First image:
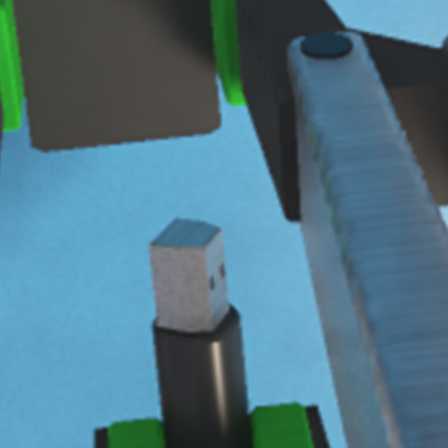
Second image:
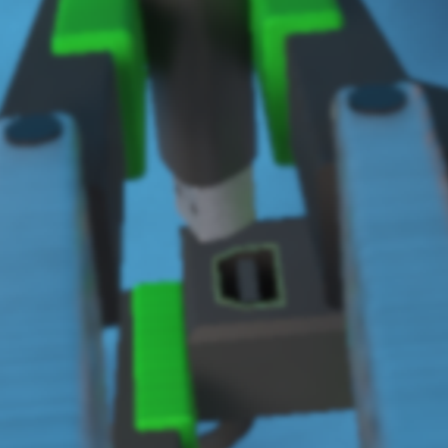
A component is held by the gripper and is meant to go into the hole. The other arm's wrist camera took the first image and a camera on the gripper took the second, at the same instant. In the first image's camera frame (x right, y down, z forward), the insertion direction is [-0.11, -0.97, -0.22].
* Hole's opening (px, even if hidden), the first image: [146, 121]
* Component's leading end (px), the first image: [187, 233]
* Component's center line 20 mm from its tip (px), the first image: [201, 371]
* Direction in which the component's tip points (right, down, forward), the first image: [-0.11, -0.97, -0.22]
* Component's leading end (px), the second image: [213, 213]
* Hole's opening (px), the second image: [247, 276]
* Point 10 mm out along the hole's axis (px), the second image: [244, 232]
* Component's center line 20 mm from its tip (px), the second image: [204, 107]
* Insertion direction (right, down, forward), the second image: [0.08, 0.72, 0.69]
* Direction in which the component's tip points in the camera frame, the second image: [0.08, 0.72, 0.69]
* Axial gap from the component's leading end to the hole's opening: 15.5 mm
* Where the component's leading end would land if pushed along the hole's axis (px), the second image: [220, 284]
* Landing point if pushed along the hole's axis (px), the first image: [176, 120]
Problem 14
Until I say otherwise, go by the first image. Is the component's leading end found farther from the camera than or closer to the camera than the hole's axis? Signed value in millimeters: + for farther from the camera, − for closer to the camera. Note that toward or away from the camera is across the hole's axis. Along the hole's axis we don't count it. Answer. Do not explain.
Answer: -0.6
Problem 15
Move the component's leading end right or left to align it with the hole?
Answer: Left
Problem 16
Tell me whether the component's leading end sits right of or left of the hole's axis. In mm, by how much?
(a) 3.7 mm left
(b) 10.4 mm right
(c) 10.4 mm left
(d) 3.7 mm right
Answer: d
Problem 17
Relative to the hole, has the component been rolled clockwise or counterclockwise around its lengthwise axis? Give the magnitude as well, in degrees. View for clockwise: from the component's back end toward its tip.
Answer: 30° counterclockwise
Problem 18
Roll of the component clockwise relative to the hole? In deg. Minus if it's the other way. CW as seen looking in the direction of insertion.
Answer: -30
